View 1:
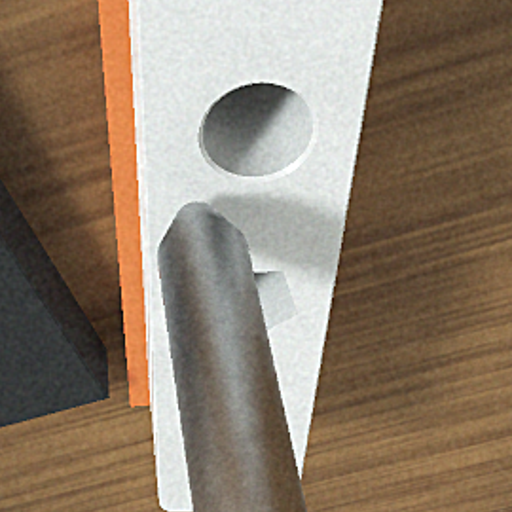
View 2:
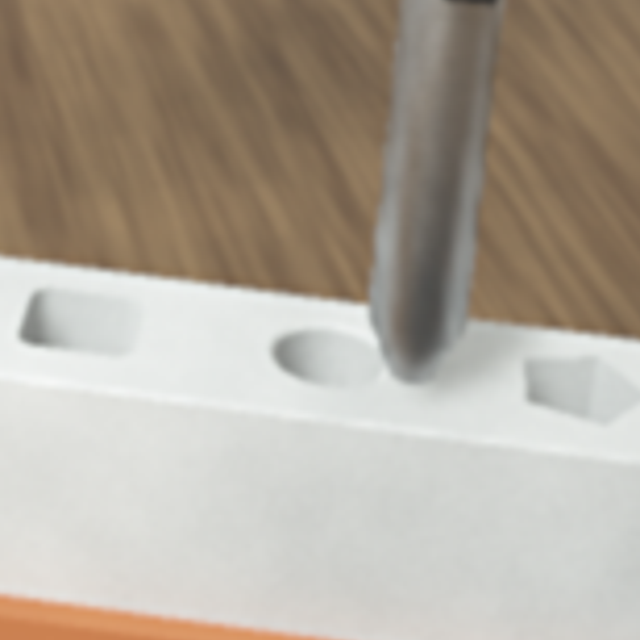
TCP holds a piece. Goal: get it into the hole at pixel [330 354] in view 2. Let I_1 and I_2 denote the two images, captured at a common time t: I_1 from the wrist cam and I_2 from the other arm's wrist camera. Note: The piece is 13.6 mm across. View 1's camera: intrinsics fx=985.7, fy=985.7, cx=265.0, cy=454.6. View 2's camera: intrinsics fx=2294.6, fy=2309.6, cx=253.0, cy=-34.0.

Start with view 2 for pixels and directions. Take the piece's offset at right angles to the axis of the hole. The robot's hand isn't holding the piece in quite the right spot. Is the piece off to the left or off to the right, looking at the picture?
It's off to the right.
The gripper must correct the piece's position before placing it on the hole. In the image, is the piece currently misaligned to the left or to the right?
To the right
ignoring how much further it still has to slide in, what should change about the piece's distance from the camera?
make it farther
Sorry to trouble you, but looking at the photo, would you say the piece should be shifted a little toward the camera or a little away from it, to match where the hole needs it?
away
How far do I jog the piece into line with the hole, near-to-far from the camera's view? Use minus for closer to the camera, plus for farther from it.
+9.2 mm
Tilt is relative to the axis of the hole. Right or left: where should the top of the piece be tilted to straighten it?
right
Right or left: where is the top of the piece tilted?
left
